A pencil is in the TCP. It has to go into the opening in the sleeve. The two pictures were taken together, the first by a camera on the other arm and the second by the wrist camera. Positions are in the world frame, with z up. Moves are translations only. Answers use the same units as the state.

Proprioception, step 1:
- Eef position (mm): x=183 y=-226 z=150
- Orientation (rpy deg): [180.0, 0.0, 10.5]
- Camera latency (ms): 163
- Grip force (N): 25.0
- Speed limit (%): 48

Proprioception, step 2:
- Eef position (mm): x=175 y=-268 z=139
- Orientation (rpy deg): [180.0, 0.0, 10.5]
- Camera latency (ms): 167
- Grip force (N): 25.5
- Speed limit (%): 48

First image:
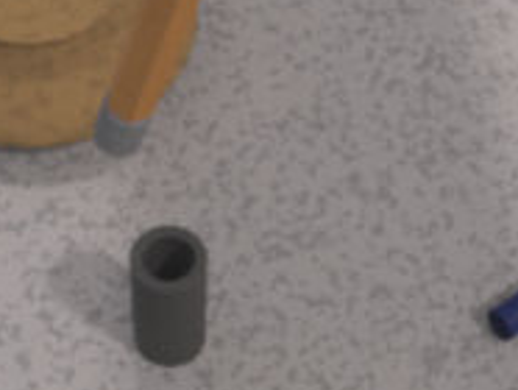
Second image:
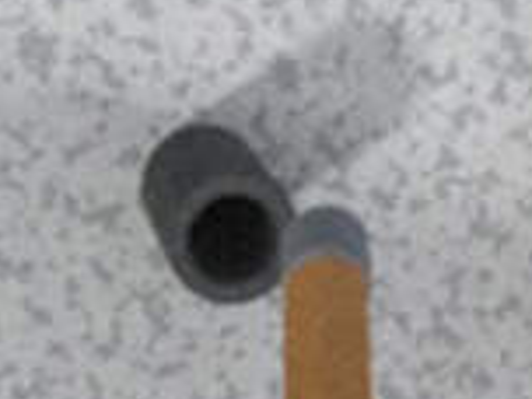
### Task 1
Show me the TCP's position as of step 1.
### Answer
x=183 y=-226 z=150
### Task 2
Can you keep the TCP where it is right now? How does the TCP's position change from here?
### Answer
x=0 y=0 z=0
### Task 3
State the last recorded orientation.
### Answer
[180.0, 0.0, 10.5]
